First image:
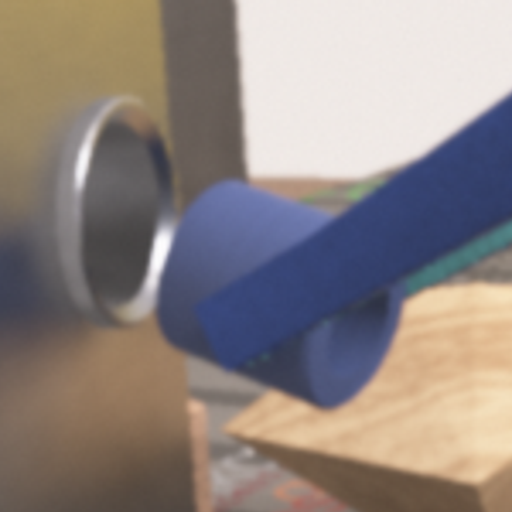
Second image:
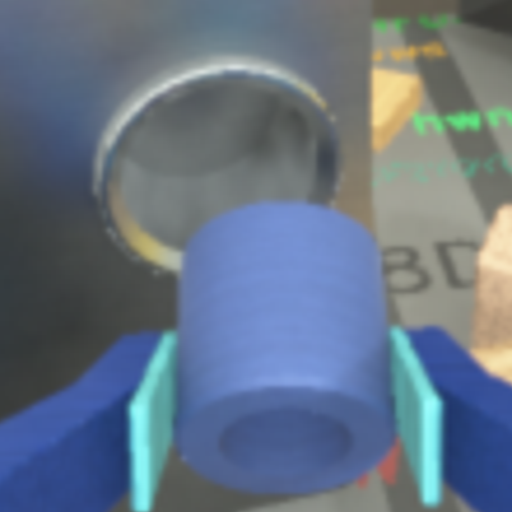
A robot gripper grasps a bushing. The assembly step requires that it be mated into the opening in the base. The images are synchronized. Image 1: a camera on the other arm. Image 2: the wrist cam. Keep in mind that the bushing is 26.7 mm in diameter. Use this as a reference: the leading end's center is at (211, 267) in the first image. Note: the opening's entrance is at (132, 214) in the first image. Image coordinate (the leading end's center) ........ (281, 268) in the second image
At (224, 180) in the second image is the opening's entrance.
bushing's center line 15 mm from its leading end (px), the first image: (294, 299)
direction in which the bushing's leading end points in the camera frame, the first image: [-0.81, -0.33, 0.48]
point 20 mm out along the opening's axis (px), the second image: (257, 266)
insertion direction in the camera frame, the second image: [-0.24, -0.52, 0.82]
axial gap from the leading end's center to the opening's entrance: 9.8 mm
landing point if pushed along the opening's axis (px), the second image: (264, 227)
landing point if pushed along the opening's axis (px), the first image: (151, 266)

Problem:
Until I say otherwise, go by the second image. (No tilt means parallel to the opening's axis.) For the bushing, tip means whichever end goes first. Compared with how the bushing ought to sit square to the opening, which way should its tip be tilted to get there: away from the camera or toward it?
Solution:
Away from the camera

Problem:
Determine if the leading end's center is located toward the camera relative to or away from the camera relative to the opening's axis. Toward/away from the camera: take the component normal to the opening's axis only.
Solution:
away

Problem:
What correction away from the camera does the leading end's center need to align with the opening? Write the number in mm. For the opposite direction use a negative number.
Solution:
-9.8
